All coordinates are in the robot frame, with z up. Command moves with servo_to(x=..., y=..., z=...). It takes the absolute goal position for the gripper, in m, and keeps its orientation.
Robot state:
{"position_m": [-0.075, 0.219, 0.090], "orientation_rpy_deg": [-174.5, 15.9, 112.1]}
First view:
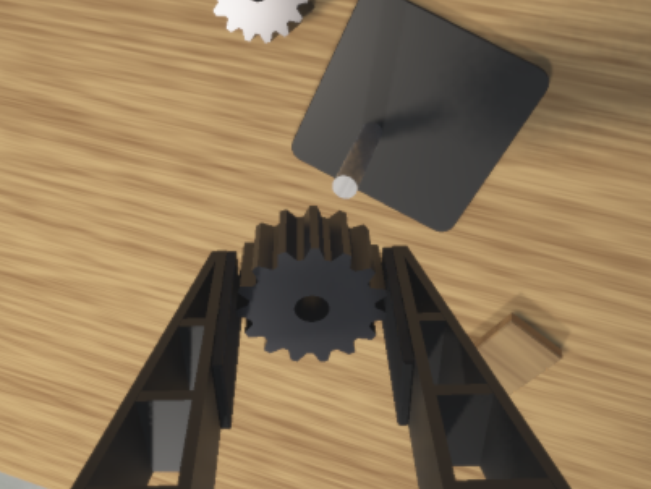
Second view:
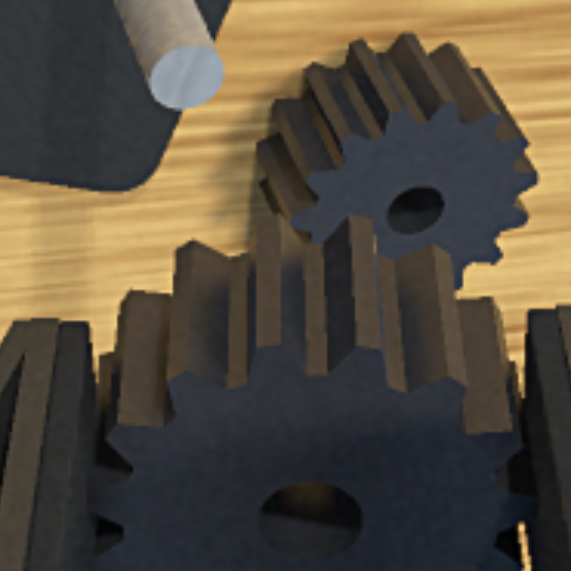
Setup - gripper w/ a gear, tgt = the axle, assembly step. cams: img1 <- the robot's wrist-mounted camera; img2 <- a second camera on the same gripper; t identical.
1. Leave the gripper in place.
servo_to(x=-0.075, y=0.219, z=0.090)
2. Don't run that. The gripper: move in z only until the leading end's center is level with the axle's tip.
servo_to(x=-0.075, y=0.219, z=0.049)
